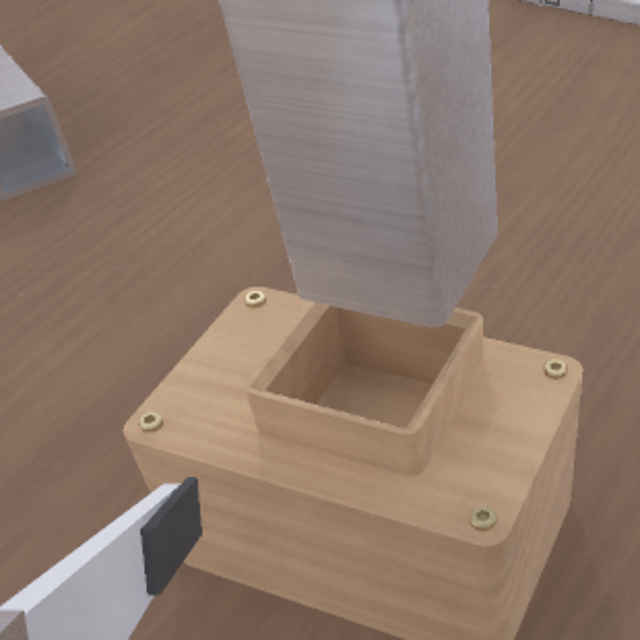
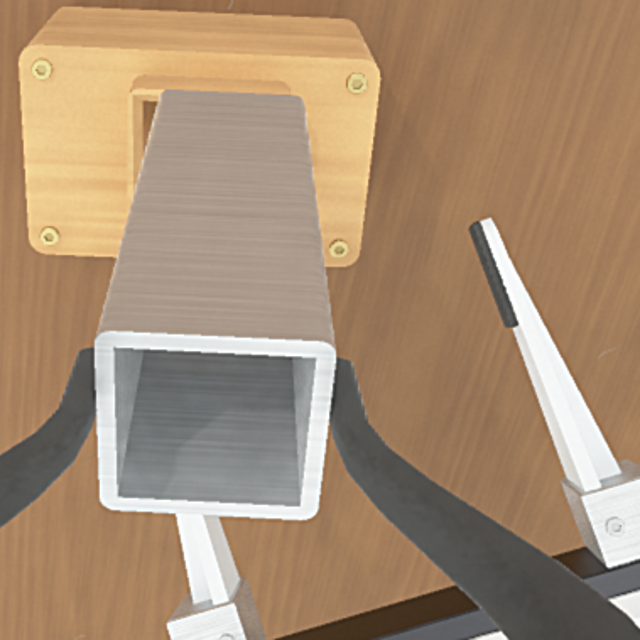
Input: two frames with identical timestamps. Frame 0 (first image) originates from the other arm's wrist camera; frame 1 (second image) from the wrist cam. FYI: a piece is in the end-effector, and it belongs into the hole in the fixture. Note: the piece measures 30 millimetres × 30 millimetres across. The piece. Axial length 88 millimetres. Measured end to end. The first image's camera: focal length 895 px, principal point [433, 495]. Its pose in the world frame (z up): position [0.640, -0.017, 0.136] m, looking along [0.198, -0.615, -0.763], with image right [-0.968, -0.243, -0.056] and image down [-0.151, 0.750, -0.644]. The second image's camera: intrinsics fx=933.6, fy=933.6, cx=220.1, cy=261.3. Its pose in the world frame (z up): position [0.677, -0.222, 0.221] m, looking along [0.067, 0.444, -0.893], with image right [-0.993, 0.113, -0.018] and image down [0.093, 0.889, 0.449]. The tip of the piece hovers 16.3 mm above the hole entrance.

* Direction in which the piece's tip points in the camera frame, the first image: [0.09, 0.60, 0.79]

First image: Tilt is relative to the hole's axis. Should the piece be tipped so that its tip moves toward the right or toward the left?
Its tip should move toward the left.

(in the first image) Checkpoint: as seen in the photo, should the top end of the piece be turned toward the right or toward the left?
right
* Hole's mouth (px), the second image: [207, 170]

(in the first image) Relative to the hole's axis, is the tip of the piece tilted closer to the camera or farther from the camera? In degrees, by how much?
Farther, 2.5°

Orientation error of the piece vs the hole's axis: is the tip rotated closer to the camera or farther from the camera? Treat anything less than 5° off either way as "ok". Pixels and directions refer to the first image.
ok
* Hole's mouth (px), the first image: [366, 351]
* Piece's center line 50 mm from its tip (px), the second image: [221, 282]
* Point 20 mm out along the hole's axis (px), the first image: [354, 267]
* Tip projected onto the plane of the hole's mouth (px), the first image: [406, 329]
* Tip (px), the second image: [229, 159]
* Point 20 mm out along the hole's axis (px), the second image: [204, 204]

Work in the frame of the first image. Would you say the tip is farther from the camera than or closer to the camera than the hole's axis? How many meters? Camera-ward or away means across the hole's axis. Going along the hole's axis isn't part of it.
Farther, 0.0054 m

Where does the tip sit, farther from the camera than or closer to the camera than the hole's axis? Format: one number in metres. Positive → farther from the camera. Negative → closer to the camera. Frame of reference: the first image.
+0.0054
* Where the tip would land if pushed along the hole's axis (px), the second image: [229, 134]
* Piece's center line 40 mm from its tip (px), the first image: [368, 52]

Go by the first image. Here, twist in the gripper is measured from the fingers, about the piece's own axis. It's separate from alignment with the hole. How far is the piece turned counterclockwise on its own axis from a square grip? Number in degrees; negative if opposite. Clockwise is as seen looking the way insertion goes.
0.0
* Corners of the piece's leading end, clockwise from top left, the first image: [362, 204], [500, 228], [442, 329], [294, 297]

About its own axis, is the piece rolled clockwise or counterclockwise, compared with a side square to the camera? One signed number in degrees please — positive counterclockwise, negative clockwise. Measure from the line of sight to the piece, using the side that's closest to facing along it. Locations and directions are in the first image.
-29.3
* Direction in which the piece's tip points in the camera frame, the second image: [0.03, -0.50, 0.87]
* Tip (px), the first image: [399, 262]
